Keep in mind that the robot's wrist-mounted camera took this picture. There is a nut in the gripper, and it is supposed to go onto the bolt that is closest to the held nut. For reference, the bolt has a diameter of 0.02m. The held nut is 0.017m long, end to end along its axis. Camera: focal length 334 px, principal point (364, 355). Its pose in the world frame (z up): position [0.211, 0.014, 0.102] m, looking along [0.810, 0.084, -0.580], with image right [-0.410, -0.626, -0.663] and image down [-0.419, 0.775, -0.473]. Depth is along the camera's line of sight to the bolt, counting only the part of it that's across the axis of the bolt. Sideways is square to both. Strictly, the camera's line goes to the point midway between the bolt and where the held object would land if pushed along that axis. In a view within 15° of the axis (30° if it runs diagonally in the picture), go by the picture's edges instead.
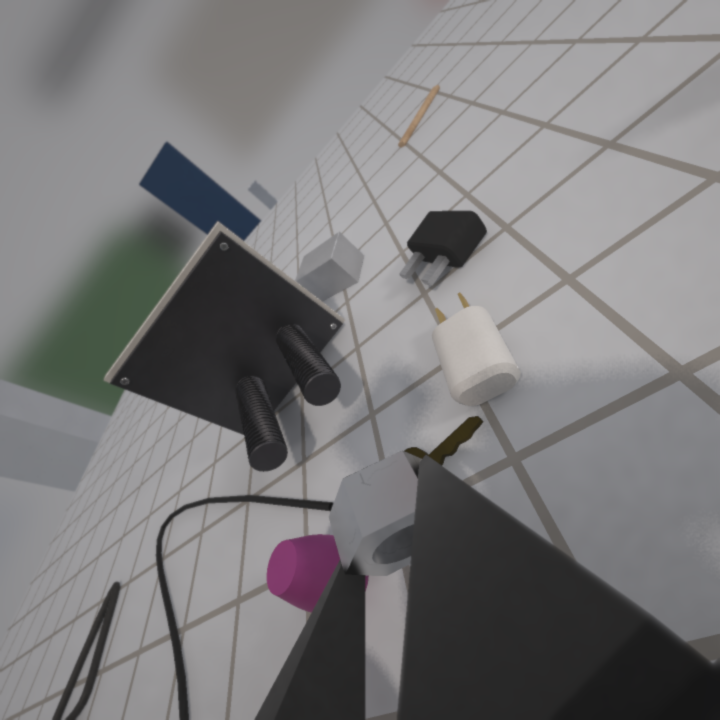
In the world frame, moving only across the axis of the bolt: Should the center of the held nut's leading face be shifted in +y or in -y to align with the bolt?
+y
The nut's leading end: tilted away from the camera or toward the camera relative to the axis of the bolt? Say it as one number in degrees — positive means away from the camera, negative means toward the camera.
-7
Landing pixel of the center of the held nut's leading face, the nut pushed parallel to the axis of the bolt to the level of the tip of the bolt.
(316, 381)
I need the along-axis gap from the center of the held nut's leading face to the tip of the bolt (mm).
71
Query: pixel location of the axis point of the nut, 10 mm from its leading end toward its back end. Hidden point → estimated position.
(396, 519)
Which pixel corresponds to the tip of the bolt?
(323, 390)
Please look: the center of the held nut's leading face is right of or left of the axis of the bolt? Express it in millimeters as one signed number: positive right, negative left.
0
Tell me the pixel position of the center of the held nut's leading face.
(383, 489)
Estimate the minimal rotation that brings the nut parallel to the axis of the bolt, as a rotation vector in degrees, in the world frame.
[0, 4, 10]
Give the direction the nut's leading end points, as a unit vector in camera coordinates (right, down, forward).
[-0.34, -0.57, 0.75]
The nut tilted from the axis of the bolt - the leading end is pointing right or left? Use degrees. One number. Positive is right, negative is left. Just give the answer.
7
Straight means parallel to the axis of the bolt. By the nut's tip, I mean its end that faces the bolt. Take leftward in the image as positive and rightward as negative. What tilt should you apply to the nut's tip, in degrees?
7°
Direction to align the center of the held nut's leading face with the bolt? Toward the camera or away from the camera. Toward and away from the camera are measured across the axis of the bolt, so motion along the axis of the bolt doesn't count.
Away
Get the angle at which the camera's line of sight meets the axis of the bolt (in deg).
36
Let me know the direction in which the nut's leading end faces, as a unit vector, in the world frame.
[0.98, -0.17, 0.06]
